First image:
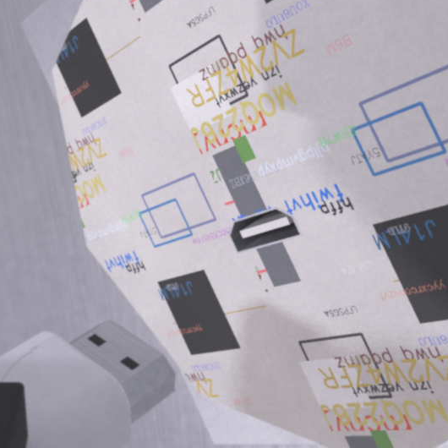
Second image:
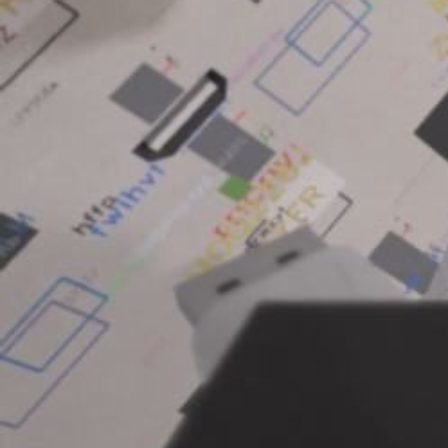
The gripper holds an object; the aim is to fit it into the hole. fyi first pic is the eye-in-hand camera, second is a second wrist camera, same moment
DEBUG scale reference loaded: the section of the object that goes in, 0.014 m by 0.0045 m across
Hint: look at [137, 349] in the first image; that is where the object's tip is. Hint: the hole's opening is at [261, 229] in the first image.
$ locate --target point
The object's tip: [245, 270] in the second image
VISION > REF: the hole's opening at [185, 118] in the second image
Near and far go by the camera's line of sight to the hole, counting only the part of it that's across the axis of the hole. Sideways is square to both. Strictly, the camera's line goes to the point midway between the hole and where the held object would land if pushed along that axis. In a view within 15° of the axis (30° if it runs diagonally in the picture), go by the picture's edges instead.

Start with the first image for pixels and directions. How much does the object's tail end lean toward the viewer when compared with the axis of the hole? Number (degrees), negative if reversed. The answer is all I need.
-2
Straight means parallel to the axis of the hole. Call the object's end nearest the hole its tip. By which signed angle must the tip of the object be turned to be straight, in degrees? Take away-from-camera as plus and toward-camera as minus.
+2°
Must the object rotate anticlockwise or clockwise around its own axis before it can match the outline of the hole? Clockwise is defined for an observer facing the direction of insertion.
Anticlockwise
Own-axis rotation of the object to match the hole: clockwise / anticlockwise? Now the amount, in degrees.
Anticlockwise, 35 deg
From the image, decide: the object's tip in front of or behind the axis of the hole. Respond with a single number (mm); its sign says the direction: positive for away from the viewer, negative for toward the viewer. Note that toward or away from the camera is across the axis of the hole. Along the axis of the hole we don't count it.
-4.0
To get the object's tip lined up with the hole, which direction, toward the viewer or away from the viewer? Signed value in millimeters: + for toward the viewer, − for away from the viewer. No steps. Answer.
-4.0
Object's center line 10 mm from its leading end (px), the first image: [79, 388]
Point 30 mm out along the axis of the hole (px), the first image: [140, 308]
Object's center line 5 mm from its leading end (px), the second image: [265, 292]
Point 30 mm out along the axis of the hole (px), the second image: [273, 216]
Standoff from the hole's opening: 36.7 mm
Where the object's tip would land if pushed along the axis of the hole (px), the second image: [140, 134]
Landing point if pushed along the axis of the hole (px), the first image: [290, 241]
